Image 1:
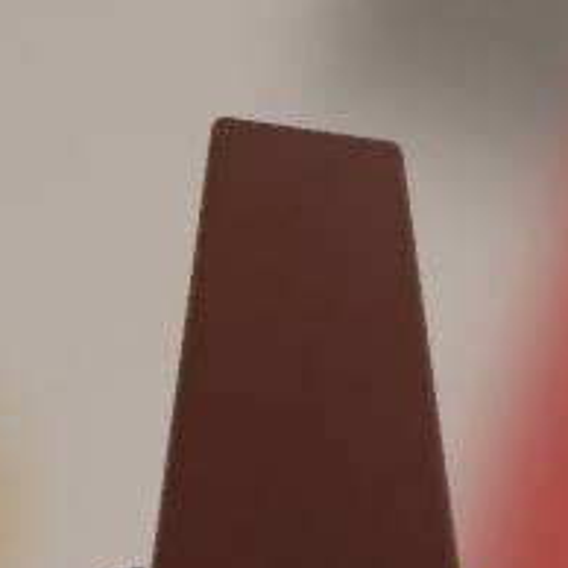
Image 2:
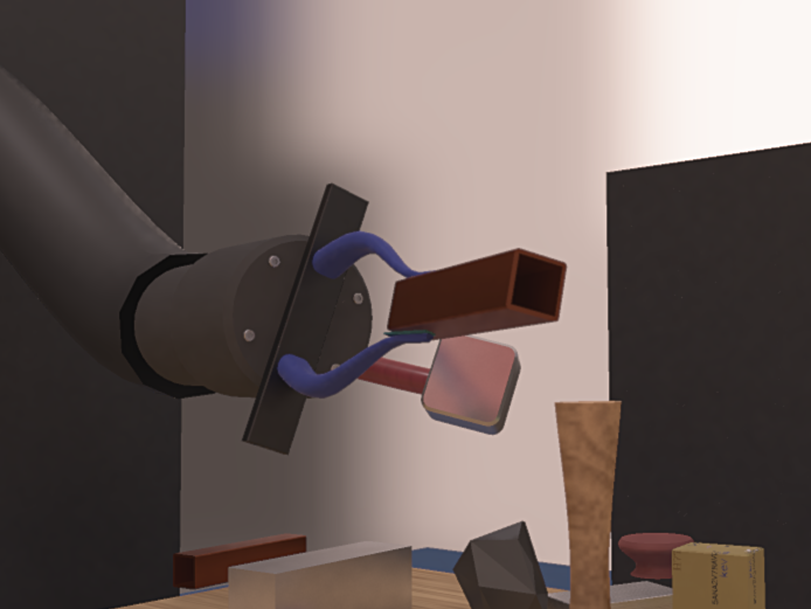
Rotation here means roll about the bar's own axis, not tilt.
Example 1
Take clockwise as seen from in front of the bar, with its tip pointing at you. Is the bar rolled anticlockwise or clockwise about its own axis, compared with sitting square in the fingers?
anticlockwise
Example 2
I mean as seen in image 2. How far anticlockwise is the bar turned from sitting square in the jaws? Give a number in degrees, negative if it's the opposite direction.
7
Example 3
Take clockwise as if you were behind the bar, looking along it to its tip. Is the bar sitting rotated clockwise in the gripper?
yes
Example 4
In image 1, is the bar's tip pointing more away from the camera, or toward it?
away
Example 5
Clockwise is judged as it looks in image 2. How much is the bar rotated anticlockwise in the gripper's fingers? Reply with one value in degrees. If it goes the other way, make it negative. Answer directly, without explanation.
7
